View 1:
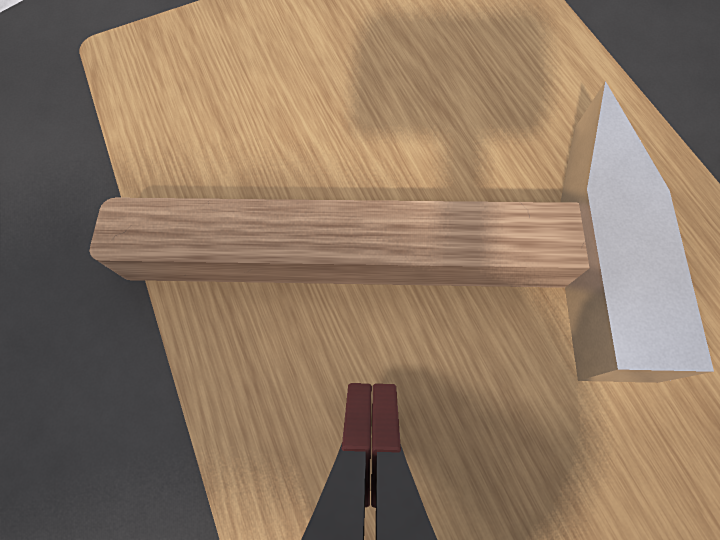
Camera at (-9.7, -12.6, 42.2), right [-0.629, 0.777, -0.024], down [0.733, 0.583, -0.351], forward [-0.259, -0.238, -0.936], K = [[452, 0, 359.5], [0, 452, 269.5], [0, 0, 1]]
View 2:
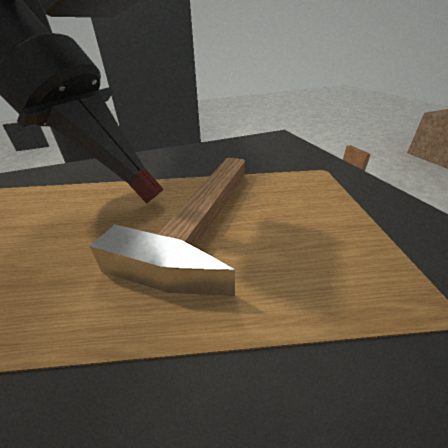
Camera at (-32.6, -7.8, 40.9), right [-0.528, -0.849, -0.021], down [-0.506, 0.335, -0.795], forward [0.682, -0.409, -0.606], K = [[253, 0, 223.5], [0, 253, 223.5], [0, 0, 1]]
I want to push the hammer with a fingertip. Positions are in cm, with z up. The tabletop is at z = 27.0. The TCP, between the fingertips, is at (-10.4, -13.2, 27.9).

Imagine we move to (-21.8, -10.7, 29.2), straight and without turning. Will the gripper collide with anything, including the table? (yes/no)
yes

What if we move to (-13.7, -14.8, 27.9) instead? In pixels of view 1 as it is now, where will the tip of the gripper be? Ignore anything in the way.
(395, 294)

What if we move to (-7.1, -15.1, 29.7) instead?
(233, 459)

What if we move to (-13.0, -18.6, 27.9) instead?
(296, 245)

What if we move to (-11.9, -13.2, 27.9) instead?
(403, 368)
